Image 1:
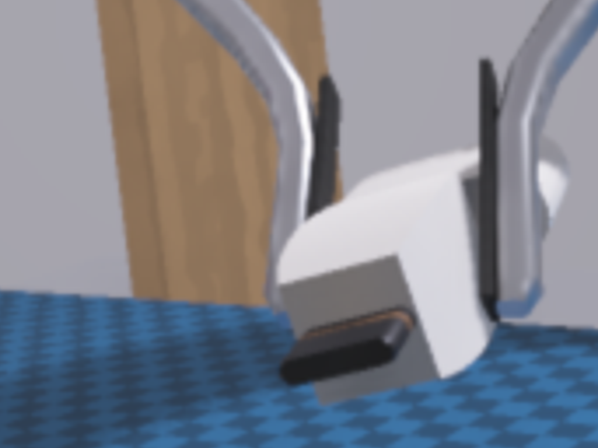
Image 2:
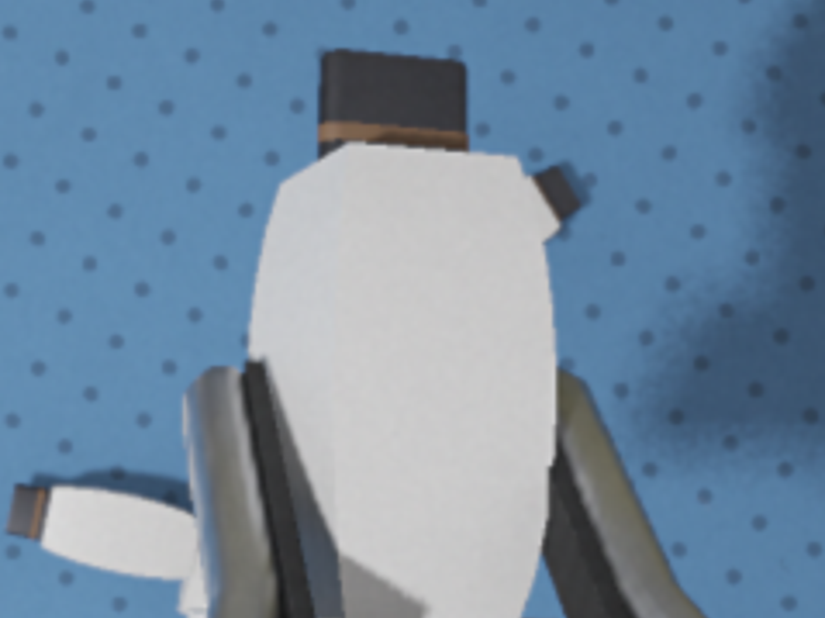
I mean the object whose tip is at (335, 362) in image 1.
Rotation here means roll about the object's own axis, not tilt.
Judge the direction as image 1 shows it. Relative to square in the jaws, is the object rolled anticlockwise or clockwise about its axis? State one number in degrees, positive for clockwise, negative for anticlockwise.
-12

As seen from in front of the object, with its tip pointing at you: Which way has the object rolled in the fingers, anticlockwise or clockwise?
anticlockwise

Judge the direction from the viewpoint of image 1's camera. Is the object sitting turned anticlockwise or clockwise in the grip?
anticlockwise
